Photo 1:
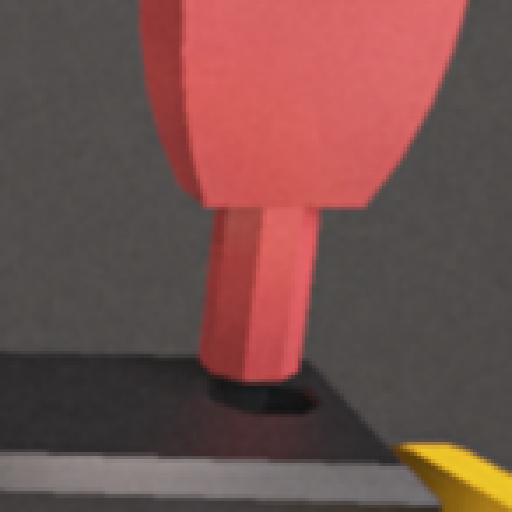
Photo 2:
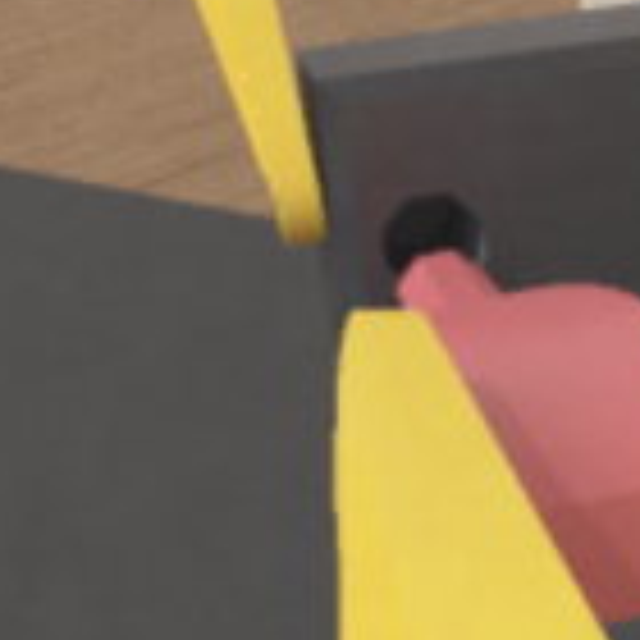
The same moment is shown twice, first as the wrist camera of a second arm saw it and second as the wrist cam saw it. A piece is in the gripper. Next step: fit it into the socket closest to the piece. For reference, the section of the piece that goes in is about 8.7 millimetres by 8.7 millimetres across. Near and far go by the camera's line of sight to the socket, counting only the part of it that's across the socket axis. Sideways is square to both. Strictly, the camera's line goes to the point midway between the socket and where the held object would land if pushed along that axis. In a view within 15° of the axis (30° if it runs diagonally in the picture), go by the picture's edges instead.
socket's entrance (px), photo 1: (261, 395)
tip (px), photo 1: (247, 366)
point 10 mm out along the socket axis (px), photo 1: (273, 298)
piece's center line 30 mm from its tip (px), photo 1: (283, 69)
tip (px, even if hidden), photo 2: (442, 292)
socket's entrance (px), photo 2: (433, 244)
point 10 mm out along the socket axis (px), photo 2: (451, 271)
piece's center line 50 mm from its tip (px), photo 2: (562, 488)
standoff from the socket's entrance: 0.12 cm
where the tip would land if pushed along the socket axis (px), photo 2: (440, 289)
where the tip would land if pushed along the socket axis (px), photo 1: (245, 377)

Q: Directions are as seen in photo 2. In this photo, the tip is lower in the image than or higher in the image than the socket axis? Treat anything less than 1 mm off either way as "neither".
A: lower

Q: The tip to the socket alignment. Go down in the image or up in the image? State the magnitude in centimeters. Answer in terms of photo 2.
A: up, 0.49 cm
